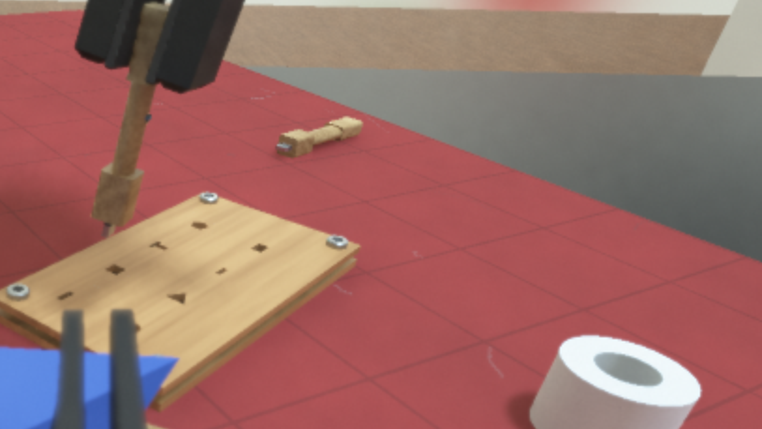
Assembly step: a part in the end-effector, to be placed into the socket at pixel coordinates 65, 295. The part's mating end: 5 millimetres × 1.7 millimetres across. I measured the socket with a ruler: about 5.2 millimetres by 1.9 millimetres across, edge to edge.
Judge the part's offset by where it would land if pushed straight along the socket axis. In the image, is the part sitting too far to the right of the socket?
Yes
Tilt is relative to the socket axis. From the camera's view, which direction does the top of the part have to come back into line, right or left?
Left
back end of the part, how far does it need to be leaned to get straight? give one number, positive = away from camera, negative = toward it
-2°
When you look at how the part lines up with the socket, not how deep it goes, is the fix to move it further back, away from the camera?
Yes
